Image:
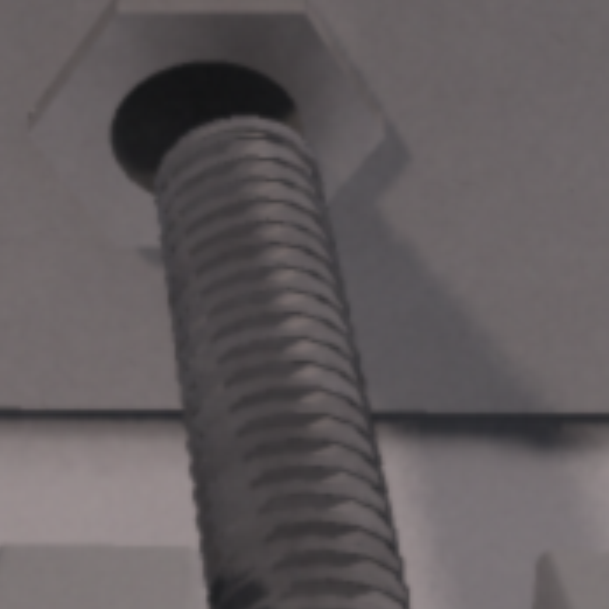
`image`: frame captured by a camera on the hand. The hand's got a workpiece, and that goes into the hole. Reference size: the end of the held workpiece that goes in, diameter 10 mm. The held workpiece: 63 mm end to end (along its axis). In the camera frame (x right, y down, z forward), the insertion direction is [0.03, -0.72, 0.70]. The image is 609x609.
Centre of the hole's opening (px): (206, 135)
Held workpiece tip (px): (235, 177)
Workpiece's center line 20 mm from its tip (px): (277, 422)
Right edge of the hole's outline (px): (302, 131)
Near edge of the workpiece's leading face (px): (233, 114)
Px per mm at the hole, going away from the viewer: 12.9

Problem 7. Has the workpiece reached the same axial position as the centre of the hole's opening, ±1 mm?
Yes
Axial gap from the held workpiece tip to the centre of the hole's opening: 0.5 mm
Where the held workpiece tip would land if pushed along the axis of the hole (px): (235, 171)

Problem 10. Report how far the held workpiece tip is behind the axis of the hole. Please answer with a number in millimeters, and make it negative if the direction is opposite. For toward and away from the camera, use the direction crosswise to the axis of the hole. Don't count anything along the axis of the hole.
2.9

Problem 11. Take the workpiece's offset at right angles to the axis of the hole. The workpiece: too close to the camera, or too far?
Too far

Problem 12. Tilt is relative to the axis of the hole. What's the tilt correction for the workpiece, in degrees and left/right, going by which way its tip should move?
4.7° right

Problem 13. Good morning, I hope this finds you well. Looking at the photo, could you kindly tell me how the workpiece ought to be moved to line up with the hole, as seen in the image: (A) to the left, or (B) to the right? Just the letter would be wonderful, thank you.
A

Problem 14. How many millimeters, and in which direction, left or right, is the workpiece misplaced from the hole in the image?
1.7 mm, right
